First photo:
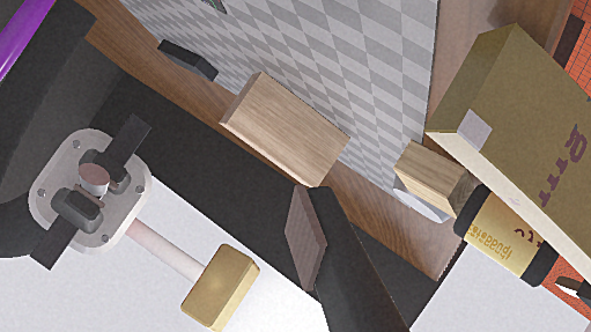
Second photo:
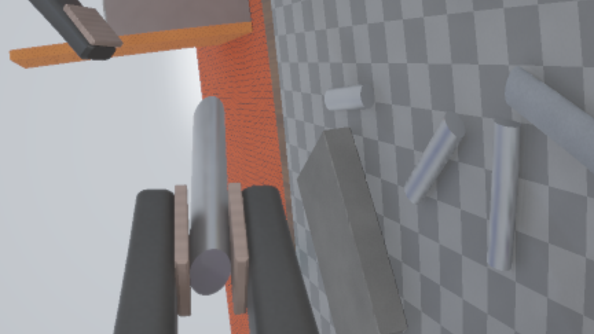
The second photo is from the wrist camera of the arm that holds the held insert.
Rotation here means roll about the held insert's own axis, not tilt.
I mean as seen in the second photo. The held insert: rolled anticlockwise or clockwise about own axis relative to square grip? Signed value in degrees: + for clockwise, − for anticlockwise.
11.9
